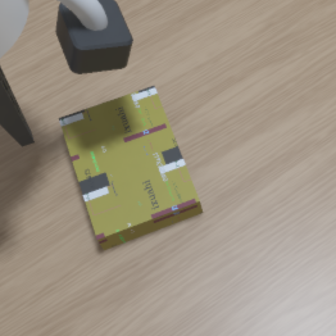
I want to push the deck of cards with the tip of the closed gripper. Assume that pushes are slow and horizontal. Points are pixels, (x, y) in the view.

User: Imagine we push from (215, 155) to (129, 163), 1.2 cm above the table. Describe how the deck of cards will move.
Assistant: It slides along with almost no turn.
